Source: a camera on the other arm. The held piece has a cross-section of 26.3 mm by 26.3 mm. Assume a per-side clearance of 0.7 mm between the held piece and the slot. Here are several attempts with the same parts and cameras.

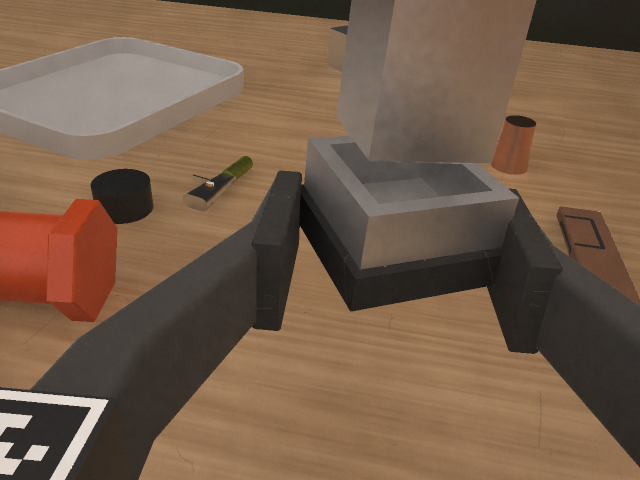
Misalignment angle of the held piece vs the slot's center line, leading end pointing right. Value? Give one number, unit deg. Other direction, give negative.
0
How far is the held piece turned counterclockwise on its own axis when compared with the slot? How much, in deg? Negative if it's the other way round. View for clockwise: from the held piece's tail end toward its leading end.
-9
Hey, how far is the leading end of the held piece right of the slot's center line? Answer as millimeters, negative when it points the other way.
-0.9
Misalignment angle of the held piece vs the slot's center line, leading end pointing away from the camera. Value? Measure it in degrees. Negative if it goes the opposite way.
-6
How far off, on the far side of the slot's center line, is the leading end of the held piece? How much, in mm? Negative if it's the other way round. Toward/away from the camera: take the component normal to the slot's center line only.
-2.9
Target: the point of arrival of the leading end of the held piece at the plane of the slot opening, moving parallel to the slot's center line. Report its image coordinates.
(402, 171)
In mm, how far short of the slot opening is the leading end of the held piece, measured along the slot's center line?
7.5 mm

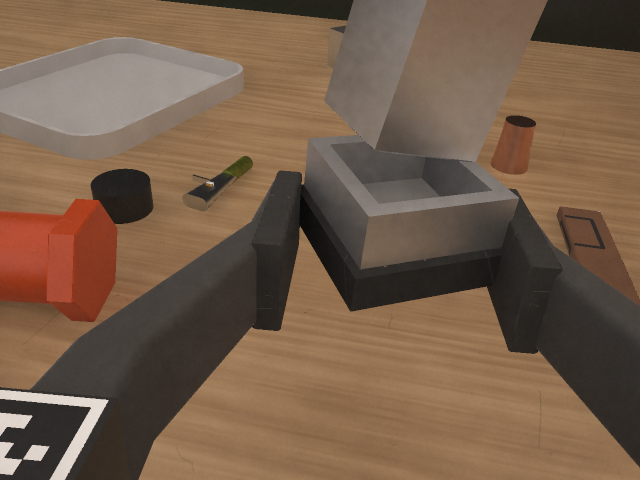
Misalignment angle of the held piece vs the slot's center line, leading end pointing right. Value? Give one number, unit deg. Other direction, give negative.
-9
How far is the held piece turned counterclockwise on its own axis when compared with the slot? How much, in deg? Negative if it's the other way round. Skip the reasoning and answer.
+2
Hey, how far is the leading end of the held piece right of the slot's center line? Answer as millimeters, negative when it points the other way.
-3.8
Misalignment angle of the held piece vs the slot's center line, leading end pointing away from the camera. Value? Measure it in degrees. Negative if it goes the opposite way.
-7
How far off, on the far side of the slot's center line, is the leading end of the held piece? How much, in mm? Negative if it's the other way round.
+2.3
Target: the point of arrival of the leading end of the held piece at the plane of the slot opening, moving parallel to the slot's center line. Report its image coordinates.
(392, 159)
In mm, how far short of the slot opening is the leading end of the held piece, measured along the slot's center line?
6.8 mm

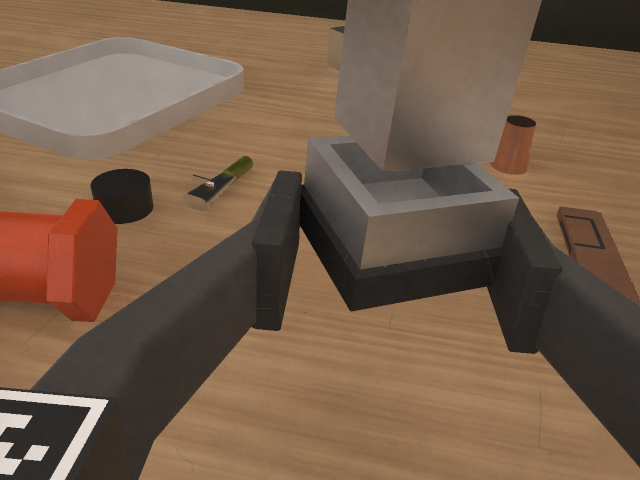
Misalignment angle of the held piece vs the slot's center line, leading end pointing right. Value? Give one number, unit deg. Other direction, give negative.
0
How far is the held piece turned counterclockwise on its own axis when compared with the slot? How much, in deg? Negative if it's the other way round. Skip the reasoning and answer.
0
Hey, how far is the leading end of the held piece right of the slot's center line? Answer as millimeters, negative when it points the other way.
-0.6
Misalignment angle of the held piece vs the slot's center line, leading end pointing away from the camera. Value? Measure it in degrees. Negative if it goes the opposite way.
0
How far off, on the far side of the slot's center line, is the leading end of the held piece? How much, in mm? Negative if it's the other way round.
-0.4
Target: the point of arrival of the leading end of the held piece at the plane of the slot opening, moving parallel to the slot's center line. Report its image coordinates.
(405, 166)
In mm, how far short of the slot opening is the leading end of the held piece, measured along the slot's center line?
6.6 mm

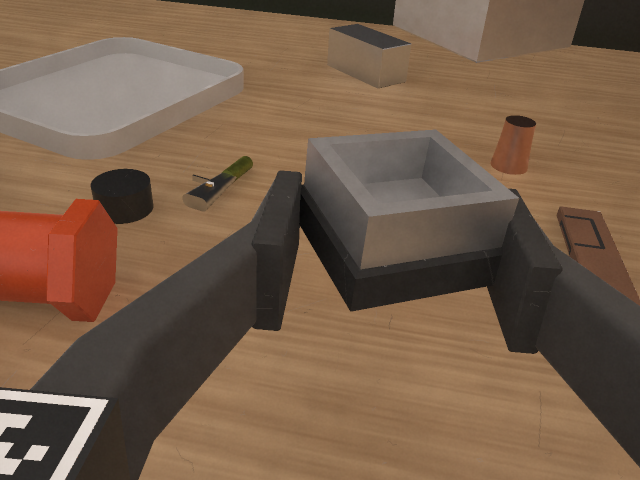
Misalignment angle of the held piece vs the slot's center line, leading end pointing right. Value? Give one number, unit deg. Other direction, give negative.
+2
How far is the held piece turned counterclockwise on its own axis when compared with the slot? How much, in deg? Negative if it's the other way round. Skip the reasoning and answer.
+10
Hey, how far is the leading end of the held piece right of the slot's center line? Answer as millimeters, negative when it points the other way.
+9.1
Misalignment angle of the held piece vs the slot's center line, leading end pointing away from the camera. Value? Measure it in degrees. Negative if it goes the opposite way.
+1
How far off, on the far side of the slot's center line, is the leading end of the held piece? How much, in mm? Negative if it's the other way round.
+9.9
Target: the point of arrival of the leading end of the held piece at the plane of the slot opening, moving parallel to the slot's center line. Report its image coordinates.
(450, 156)
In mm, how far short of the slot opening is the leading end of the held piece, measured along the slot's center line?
28.1 mm
